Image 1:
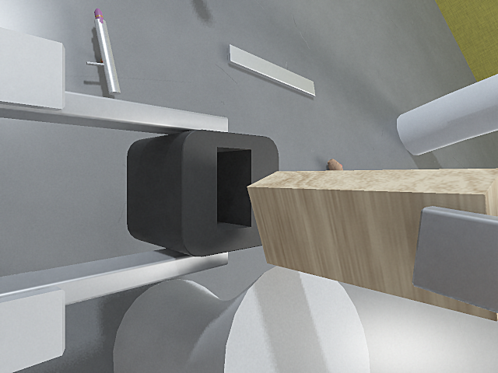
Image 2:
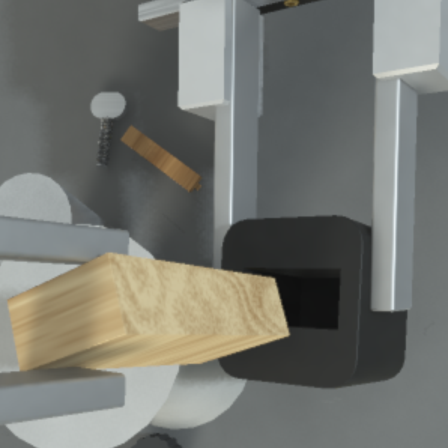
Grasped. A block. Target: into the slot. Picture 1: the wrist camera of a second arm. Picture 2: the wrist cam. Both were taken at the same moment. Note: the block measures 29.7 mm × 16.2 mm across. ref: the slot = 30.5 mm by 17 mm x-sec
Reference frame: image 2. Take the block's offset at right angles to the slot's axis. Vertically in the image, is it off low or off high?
Low
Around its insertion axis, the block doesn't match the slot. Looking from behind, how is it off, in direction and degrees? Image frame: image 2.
Counter-clockwise by 20°
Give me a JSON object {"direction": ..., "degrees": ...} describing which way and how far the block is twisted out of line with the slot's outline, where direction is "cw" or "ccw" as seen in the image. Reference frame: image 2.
{"direction": "ccw", "degrees": 20}
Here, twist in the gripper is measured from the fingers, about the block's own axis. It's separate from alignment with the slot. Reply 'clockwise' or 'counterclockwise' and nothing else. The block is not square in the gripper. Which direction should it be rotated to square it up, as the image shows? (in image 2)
clockwise
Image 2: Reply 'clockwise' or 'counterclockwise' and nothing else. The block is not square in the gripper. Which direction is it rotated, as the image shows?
counterclockwise
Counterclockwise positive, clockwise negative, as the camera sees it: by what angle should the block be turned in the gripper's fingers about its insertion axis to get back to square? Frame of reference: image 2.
-19°
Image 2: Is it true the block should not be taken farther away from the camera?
Yes
